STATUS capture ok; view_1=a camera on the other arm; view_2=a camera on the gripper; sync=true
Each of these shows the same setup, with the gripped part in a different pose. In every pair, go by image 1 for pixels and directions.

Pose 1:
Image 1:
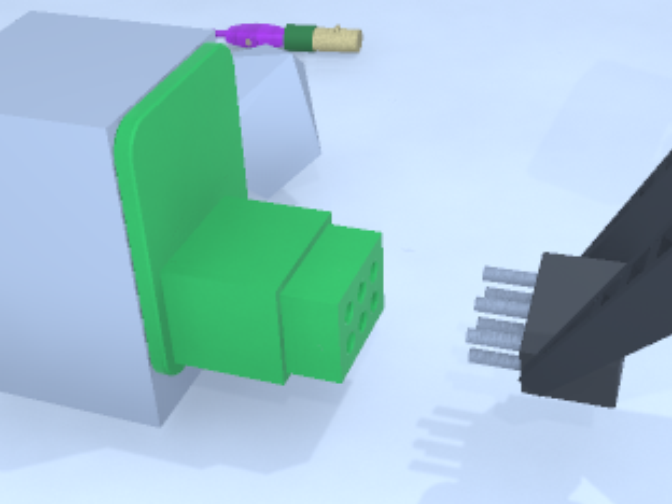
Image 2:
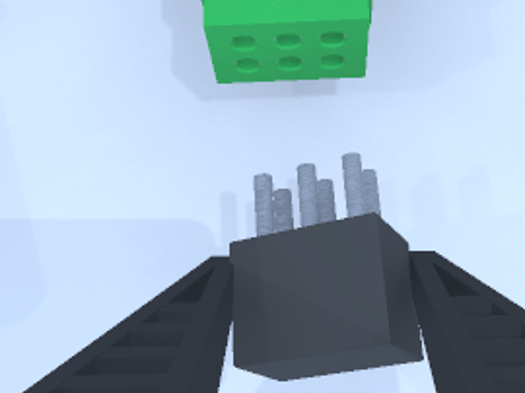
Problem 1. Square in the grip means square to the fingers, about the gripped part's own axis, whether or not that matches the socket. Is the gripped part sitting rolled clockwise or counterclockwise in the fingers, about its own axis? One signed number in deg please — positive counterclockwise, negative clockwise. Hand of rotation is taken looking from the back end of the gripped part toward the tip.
21.5
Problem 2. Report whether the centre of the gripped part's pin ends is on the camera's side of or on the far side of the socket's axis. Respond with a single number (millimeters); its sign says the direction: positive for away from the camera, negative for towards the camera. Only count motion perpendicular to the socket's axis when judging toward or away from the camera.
2.7
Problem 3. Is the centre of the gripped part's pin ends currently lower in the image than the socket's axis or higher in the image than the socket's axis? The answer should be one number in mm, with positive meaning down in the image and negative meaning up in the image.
-2.8

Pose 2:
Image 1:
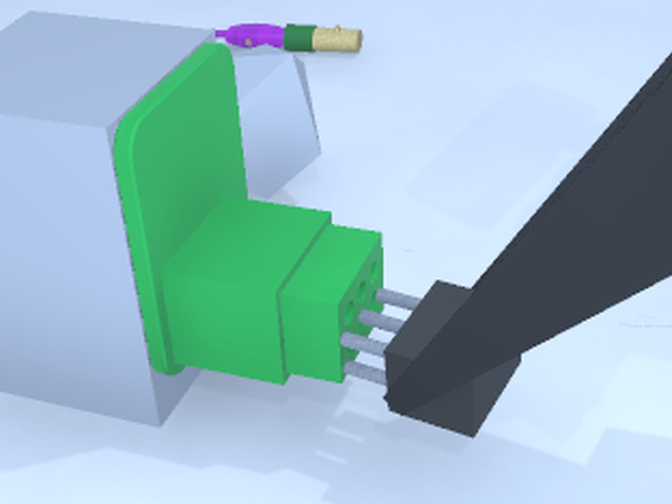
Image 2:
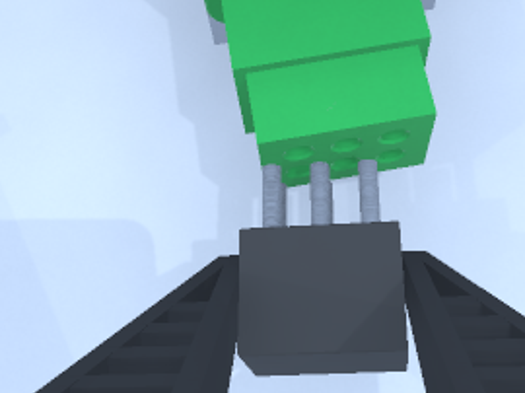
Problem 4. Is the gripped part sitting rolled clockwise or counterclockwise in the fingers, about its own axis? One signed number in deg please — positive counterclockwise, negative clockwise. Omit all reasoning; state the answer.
4.2
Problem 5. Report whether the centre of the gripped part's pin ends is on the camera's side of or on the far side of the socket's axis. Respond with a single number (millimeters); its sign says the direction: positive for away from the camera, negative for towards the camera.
-2.0
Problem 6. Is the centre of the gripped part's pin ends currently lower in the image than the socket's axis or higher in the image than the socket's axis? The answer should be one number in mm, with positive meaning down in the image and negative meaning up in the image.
5.0
